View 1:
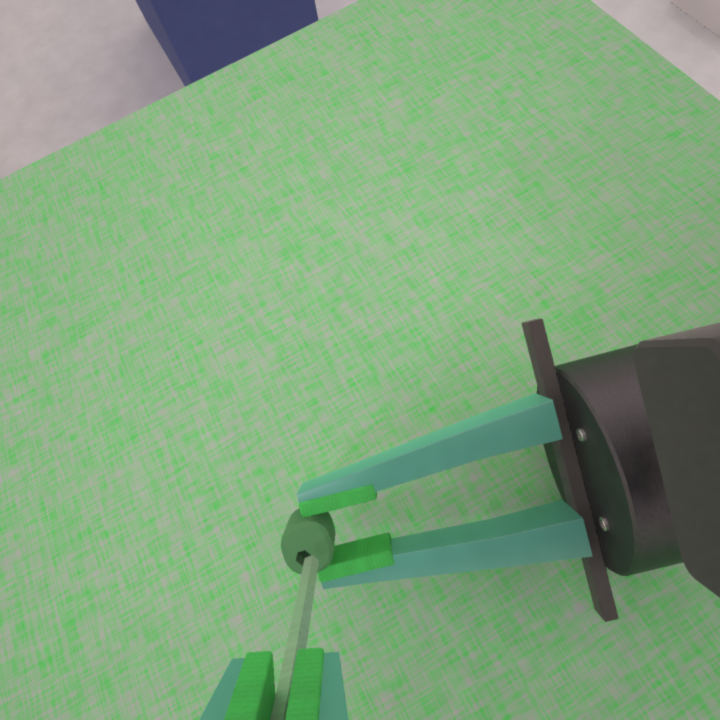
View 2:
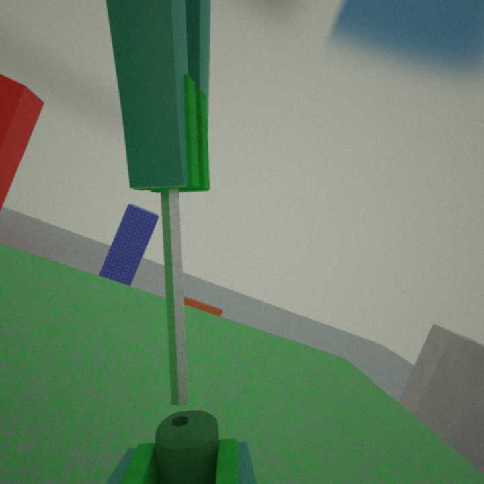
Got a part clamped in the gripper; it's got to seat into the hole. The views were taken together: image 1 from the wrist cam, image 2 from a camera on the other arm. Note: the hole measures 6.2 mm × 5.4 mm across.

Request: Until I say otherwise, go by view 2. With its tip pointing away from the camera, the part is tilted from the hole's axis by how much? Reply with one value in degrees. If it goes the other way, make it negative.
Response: 1
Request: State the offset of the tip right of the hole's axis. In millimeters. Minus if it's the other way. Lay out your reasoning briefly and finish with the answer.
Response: Tip at [180, 401], hole at [180, 421]
Gap along the axis ≈ 9.0 mm
Pushed straight in, it lands at [181, 428]
Its miss has a component of 1.1 px right
Scale that way ≈ 3.11 px/mm
Offset = 1.1 / 3.11 = 0.4 mm
Final answer: 0.4
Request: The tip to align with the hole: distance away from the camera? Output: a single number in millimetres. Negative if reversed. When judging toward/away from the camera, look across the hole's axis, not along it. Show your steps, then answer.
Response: View 2: tip at [180, 401], hole at [180, 421]
View 1: tip at [311, 562], hole at [303, 557]
Let g be the gap along the axis, d the offset away from view 2's camera, and s the offset to the right in view 2
s ≈ 0.4 mm
In view 2 it looks 5.5 mm out along the axis: 0.86 g + 0.51 d = 5.5
In view 1 it looks 3.1 mm across the axis (right is positive): -0.77 d - 0.63 s = 3.1
Solving: g = 9.0 mm, d = -4.4 mm
Final answer: 4.4
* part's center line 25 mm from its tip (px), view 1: [304, 597]
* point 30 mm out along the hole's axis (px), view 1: [293, 599]
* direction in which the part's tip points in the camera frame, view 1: [-0.02, -0.03, 1.00]
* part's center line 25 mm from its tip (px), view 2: [176, 326]
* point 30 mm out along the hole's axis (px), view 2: [175, 333]
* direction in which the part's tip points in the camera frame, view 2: [0.03, 1.00, 0.08]
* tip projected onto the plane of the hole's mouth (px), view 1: [313, 552]
